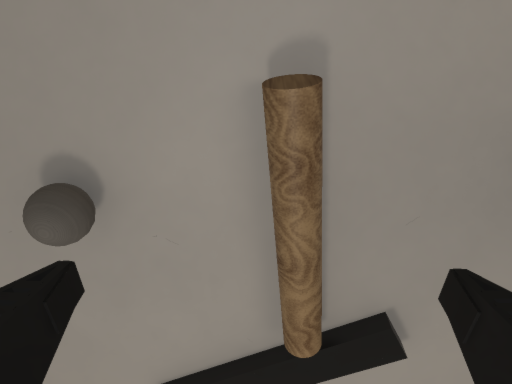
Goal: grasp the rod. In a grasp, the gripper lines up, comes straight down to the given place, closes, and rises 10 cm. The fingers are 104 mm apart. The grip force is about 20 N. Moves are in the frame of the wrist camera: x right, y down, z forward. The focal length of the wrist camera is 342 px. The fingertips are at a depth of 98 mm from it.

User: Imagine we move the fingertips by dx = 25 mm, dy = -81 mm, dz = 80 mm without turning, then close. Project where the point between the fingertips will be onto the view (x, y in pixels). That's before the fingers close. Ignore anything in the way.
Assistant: (307, 83)

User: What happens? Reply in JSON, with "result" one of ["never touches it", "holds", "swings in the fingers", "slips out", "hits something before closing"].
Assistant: {"result": "holds"}

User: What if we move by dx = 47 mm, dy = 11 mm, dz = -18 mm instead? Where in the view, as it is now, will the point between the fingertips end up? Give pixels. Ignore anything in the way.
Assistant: (462, 344)

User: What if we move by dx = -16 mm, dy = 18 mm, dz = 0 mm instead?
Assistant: (203, 343)

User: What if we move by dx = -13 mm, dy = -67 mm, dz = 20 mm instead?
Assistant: (220, 69)

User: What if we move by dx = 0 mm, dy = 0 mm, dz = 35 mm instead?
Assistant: (259, 256)

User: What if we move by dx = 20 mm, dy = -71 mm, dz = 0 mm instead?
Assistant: (330, 33)

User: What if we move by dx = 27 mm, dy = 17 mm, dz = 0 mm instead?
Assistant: (352, 338)

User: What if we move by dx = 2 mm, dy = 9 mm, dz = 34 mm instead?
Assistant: (264, 281)

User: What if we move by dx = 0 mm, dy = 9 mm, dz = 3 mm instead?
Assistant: (259, 307)
